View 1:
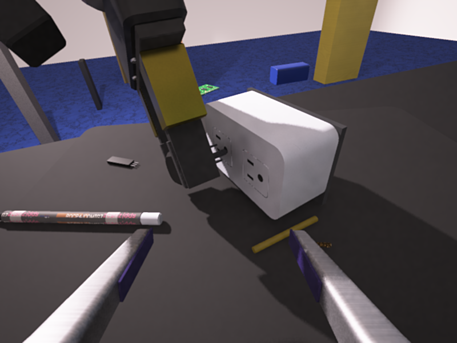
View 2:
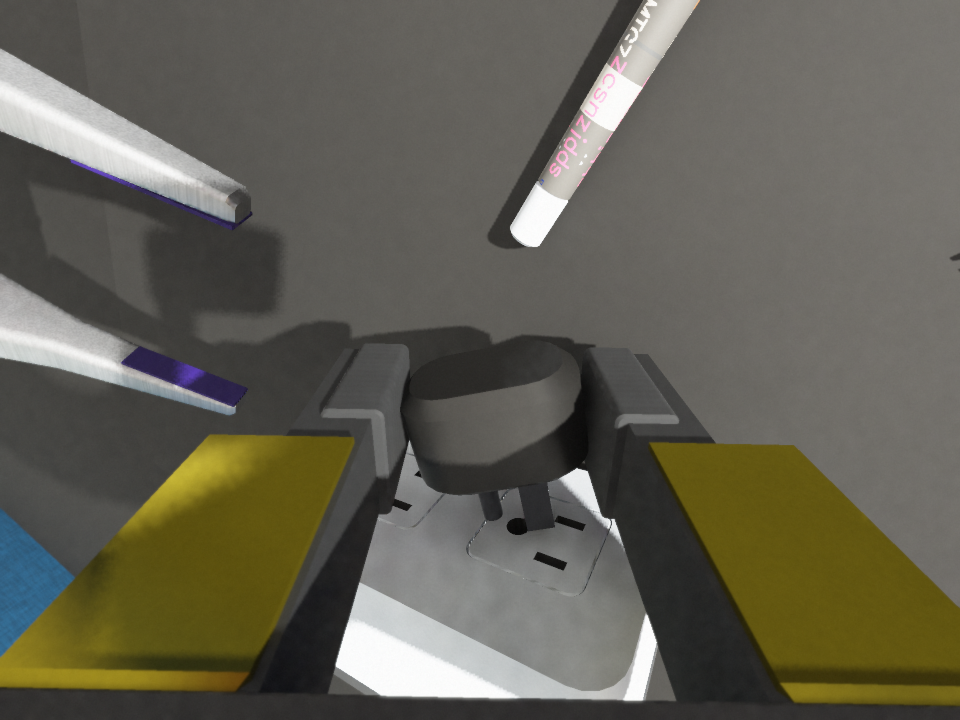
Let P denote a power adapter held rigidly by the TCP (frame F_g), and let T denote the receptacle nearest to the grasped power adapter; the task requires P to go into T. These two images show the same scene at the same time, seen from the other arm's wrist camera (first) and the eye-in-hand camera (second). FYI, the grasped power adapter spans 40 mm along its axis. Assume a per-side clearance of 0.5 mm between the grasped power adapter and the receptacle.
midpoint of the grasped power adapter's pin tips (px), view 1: (221, 152)
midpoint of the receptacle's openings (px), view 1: (222, 146)
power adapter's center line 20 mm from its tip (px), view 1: (199, 160)
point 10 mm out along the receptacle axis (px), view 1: (211, 150)
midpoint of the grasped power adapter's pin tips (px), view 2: (517, 511)
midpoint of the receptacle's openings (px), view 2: (540, 534)
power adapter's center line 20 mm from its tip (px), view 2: (502, 445)
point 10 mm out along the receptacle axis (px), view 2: (539, 501)
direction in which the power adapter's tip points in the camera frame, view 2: [0.21, 0.88, 0.42]
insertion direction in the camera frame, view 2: [0.08, 0.90, 0.42]
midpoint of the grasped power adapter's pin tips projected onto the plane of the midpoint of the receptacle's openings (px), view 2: (518, 524)
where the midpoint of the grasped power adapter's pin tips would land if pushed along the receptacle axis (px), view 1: (225, 150)
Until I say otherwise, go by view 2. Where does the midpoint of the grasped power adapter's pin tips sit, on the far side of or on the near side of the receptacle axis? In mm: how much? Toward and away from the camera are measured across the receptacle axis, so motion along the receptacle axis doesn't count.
3.1 mm to the far side
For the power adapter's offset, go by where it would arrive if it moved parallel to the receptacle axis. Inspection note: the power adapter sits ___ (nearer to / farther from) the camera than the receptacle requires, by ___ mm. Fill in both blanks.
Farther from, 3.1 mm
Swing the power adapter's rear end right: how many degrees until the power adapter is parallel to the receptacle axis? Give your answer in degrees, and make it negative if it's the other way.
7.2
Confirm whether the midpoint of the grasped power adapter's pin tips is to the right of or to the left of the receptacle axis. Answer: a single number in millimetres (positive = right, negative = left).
-5.2
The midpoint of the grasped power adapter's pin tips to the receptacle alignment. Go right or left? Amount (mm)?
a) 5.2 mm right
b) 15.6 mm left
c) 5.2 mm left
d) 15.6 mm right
a
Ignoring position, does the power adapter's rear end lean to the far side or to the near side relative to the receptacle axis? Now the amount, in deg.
0.8° to the near side
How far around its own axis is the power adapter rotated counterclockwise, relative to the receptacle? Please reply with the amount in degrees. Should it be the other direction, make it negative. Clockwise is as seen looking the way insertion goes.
29.2
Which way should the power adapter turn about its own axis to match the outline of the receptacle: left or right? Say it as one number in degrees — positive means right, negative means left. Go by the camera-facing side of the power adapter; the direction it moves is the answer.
-29.2
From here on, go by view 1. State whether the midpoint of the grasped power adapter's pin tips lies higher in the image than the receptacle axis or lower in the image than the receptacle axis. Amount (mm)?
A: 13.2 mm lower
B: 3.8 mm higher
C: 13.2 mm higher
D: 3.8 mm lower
D
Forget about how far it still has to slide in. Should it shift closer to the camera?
No
